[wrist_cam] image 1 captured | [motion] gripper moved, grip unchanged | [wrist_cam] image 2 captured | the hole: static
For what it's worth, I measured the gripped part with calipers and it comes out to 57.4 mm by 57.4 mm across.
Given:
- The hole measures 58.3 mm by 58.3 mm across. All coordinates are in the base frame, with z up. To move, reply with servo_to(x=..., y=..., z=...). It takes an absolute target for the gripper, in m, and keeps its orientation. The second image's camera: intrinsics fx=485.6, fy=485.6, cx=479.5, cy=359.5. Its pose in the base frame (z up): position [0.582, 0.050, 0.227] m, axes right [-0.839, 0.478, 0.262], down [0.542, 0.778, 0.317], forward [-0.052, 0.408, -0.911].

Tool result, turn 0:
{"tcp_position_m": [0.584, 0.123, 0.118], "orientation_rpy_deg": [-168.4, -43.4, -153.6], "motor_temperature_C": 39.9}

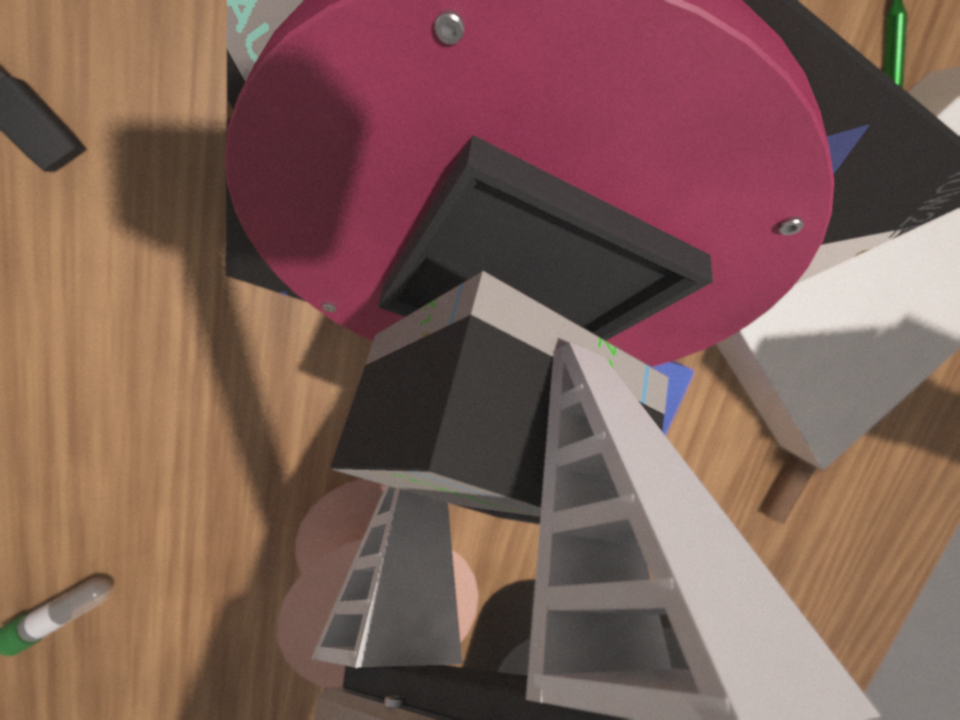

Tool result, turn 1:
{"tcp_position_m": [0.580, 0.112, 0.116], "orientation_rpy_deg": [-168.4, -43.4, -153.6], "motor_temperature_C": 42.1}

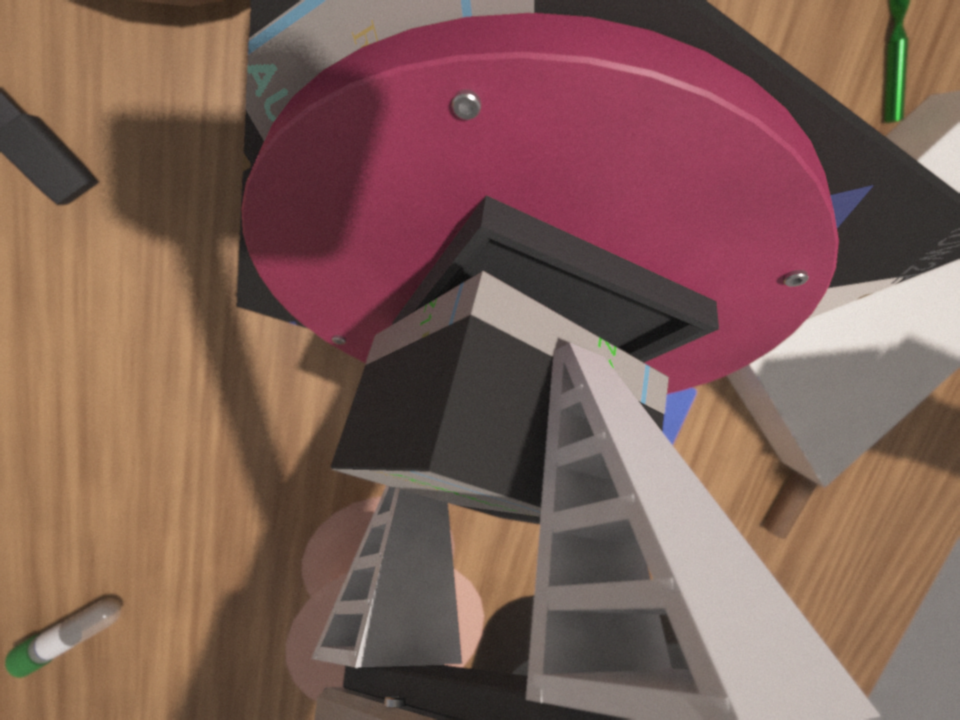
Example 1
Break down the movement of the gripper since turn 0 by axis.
[-0.004, -0.011, -0.002]
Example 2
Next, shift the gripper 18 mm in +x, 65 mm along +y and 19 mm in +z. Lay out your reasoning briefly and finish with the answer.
Now at [0.580, 0.112, 0.116]
Move by [0.018, 0.065, 0.019]
x: 0.580 + 0.018 = 0.598
y: 0.112 + 0.065 = 0.177
z: 0.116 + 0.019 = 0.135
So: servo_to(x=0.598, y=0.177, z=0.135)
